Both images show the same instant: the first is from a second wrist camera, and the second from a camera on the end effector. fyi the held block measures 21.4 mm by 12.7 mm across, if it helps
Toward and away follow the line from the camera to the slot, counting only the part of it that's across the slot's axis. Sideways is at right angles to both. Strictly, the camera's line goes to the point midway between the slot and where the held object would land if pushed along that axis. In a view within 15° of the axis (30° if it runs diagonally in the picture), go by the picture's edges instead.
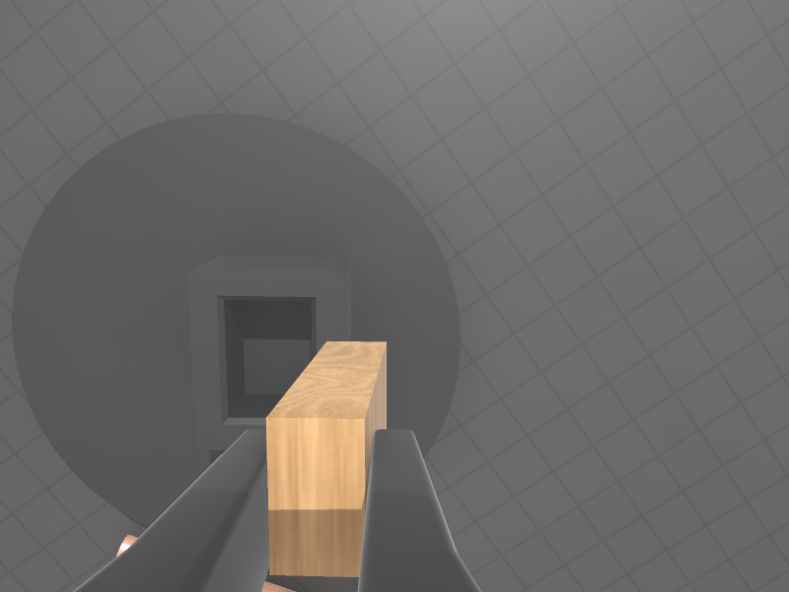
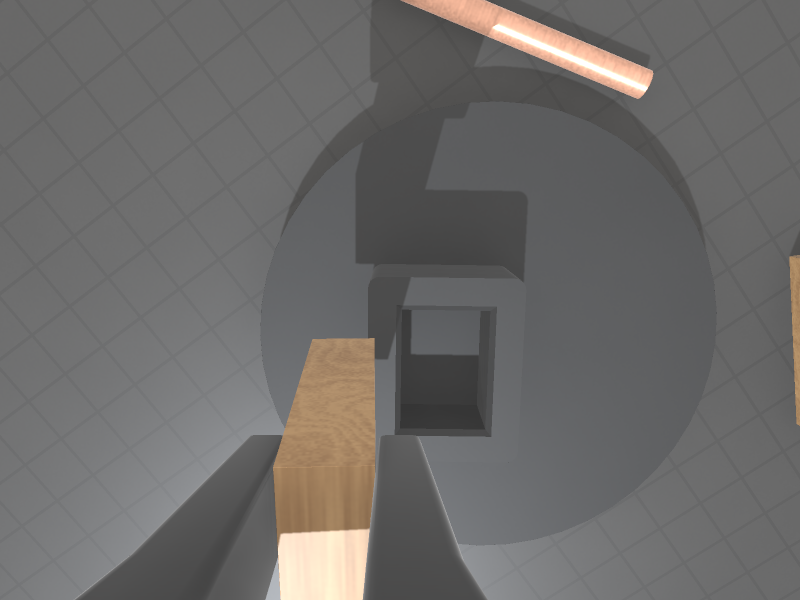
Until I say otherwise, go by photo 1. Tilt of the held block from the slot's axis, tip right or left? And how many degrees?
Right, 4°

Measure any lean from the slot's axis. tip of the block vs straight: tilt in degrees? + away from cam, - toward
+3°

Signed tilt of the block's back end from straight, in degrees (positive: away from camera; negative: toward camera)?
-3°

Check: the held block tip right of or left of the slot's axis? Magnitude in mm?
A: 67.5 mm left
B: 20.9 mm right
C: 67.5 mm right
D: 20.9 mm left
B

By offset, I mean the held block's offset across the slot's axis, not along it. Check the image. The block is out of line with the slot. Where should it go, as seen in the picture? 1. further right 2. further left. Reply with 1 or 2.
2

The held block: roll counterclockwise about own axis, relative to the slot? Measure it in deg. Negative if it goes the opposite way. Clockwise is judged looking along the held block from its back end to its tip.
1

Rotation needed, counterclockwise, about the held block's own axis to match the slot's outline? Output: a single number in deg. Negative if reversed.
-1
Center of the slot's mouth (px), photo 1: (267, 362)
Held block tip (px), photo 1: (357, 390)
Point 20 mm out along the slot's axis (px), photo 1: (247, 390)
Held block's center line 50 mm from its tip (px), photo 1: (318, 494)
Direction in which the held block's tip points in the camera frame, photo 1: [0.04, -0.12, 0.99]
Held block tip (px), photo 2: (344, 386)
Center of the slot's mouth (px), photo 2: (444, 372)
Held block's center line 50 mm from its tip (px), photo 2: (327, 535)
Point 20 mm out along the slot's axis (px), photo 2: (451, 401)
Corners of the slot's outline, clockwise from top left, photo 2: (401, 310), (491, 312), (486, 431), (400, 430)
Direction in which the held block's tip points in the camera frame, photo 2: [-0.04, -0.25, 0.97]
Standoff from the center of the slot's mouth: 15.5 mm
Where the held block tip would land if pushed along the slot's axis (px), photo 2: (350, 365)
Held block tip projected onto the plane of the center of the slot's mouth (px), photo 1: (361, 368)
